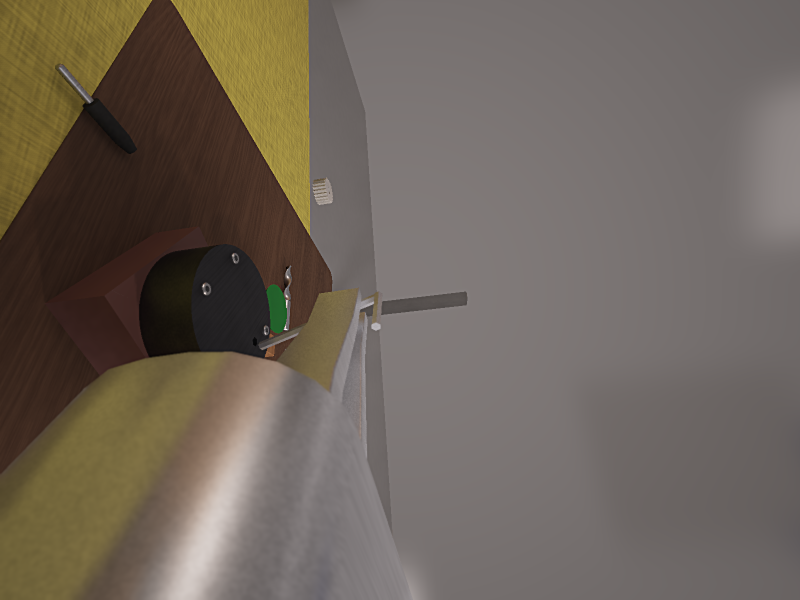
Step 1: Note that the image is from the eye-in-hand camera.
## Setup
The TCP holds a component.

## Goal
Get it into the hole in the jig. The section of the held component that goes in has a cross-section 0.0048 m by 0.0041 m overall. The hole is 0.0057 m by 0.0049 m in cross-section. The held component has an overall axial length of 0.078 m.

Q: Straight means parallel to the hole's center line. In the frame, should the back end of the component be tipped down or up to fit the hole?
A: down

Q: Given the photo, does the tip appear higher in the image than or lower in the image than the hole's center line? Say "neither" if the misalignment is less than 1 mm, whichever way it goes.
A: Lower

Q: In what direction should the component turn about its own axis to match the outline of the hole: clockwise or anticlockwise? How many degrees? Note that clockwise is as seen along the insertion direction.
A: Hard to tell from this view: probably between 25 degrees clockwise and 31 degrees anticlockwise. A closer look or another angle would help.

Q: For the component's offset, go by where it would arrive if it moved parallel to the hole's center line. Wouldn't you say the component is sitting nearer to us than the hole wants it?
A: Yes

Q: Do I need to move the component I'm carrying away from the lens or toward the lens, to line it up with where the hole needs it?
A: I need to move it away from the lens.

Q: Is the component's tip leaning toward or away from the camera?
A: It's leaning away from the camera.

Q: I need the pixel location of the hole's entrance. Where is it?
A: (254, 341)

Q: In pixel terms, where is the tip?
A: (260, 346)

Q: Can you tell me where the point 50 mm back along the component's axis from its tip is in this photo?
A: (336, 314)

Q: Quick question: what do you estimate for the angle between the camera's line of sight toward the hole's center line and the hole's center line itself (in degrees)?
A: 62 degrees

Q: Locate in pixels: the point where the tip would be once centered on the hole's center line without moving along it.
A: (263, 340)

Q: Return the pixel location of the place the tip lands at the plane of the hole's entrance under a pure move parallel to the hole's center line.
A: (251, 347)
